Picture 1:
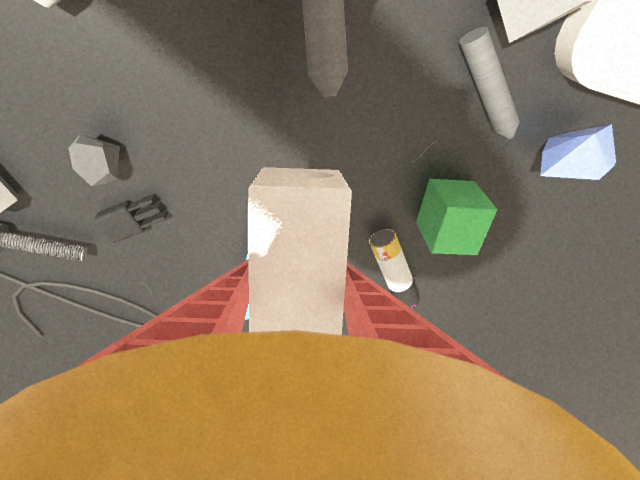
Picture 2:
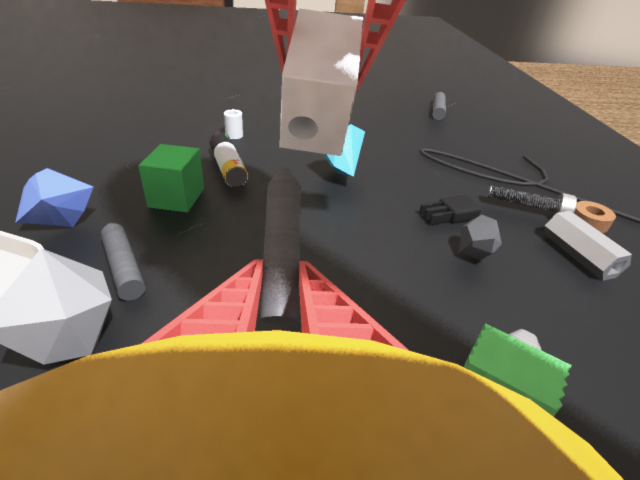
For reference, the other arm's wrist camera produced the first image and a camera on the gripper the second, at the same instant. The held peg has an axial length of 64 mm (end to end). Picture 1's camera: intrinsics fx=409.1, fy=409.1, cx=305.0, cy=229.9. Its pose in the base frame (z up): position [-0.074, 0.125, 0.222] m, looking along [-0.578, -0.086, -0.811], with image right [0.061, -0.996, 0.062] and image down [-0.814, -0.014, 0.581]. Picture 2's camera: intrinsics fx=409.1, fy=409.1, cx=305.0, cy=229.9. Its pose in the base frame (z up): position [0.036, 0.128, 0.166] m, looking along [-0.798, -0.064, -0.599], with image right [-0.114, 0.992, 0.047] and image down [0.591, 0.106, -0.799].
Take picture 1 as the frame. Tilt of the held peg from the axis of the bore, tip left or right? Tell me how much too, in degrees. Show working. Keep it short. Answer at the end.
Tip at (329, 97)
20 mm back along its center line: (325, 36)
If it were straight, that would be at (333, 33)
The difference has a component of 7.6 px left
At about 2.99 px/mm, that's 7.6 / 2.99 = 2.5 mm
Its tail end leans asin(2.5 / 20) = 7° that way, so its tip points right
=> 7 degrees right
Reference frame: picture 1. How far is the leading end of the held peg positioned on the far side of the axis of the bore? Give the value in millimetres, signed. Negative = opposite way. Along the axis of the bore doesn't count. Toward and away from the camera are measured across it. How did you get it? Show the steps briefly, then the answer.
Picture 1: tip at (329, 97), bore at (314, 174)
Picture 2: tip at (285, 170), bore at (303, 128)
Let g be the gap along the axis, d the offset away from picture 1's camera, and s the offset to the right in picture 1
s ≈ 4.3 mm
In picture 1 it looks 26.6 mm out along the axis: 0.99 g + 0.15 d = 26.6
In picture 2 it looks 18.4 mm out along the axis: 0.67 g + 0.74 d + 0.01 s = 18.4
Solving: g = 26.8 mm, d = 0.6 mm
=> 0.6
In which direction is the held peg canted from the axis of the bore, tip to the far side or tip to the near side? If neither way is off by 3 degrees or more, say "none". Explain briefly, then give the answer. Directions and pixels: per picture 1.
Tip at (329, 97)
20 mm back along its center line: (325, 36)
If it were straight, that would be at (333, 33)
The difference has a component of 1.6 px to the far side
At about 0.52 px/mm, that's 1.6 / 0.52 = 3.1 mm
Its tail end leans asin(3.1 / 20) = 9° that way, so its tip points to the near side
=> Near side
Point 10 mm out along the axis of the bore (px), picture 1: (315, 146)
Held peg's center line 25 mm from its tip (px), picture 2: (282, 222)
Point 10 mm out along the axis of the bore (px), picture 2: (300, 143)
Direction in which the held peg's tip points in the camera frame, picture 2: [0.01, -0.91, 0.42]
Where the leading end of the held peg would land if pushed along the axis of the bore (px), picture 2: (293, 127)
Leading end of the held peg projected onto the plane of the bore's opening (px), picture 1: (325, 174)
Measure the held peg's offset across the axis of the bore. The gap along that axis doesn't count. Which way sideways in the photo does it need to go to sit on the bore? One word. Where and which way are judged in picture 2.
right
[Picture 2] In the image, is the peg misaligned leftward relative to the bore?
Yes
